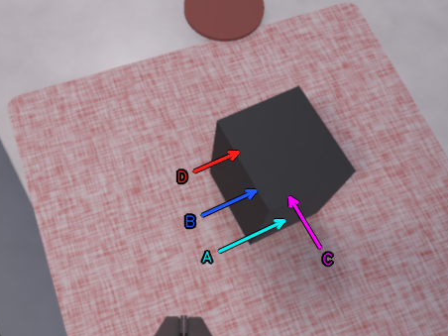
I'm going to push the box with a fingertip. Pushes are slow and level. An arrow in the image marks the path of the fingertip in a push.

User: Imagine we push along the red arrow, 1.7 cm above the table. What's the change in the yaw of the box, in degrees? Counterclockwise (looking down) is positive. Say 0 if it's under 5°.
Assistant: -17

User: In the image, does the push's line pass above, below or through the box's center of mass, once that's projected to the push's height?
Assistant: Above it
